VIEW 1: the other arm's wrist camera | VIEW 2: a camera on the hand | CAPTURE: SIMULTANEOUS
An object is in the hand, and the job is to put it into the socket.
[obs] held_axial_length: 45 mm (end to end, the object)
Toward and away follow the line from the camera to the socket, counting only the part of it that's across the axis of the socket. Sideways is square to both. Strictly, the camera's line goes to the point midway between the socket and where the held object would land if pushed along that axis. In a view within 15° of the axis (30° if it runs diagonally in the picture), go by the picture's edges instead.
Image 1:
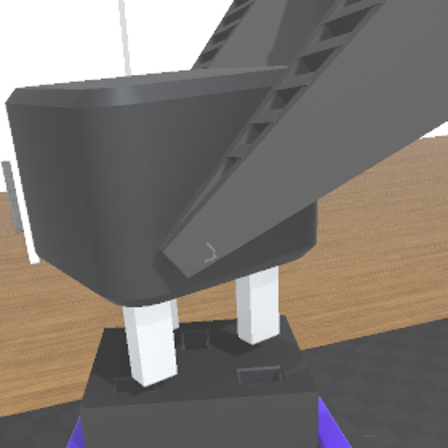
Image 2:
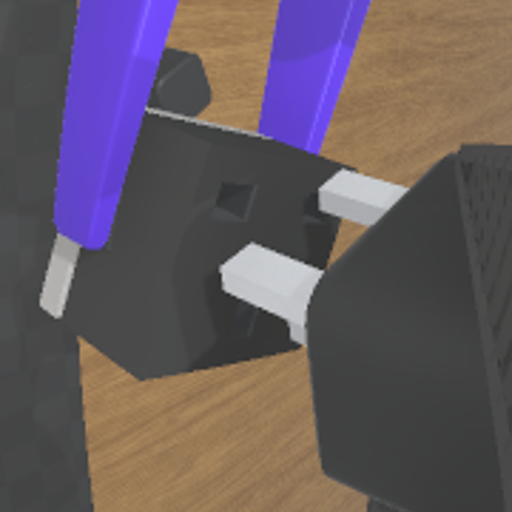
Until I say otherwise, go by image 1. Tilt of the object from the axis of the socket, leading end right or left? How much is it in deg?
0°

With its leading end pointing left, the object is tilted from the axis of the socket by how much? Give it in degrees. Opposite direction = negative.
0

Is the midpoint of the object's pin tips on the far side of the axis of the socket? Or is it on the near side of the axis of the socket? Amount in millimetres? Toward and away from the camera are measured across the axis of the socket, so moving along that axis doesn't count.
0 mm

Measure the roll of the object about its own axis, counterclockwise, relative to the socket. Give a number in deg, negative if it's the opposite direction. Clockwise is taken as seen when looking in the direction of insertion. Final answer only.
32

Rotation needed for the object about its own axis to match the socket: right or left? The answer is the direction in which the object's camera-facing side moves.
left

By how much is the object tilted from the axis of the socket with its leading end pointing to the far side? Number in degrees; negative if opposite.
2
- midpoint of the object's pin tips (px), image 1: (180, 338)
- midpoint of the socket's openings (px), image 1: (196, 355)
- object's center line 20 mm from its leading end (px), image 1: (170, 234)
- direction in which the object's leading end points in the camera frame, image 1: [0.08, 0.90, 0.44]
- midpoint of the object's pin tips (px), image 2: (290, 275)
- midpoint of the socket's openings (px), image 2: (262, 265)
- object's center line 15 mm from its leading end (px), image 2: (378, 310)
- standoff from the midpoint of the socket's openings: 4 mm
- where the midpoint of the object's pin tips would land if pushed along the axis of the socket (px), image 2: (271, 267)
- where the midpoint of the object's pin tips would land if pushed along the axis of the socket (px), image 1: (181, 355)
